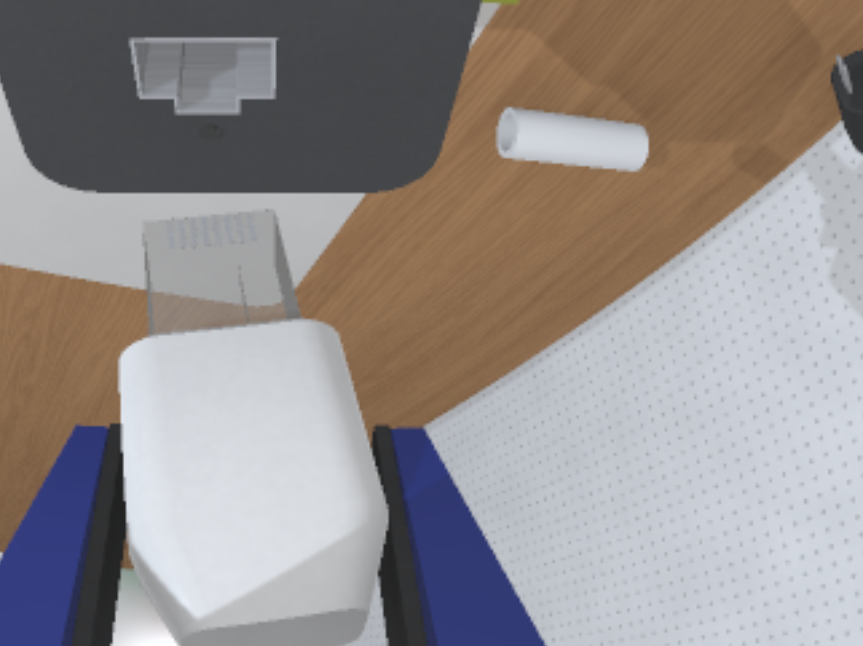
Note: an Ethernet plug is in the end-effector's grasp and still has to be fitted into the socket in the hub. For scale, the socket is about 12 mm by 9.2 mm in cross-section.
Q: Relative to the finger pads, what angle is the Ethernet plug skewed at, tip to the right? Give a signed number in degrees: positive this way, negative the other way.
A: -8
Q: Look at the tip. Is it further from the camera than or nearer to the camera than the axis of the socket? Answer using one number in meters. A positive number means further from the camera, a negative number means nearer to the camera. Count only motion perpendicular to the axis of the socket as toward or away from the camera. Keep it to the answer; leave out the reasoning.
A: 0.0102
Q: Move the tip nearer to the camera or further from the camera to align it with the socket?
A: Nearer
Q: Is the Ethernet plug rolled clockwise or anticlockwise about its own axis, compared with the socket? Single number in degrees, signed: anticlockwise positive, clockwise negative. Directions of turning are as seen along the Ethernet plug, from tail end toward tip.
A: -1
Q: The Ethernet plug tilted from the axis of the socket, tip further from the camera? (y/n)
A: Yes
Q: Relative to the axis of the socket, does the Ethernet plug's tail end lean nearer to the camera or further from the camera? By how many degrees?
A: 15° nearer
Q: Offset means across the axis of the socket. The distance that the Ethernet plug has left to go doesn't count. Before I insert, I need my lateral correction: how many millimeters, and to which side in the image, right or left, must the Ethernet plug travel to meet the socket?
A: 1.3 mm, left
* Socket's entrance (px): (204, 69)
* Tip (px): (210, 240)
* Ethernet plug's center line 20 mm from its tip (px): (239, 427)
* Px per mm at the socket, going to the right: 11.2
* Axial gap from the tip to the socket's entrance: 0.0115 m
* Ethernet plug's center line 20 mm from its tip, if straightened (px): (203, 455)
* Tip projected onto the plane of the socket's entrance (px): (214, 141)
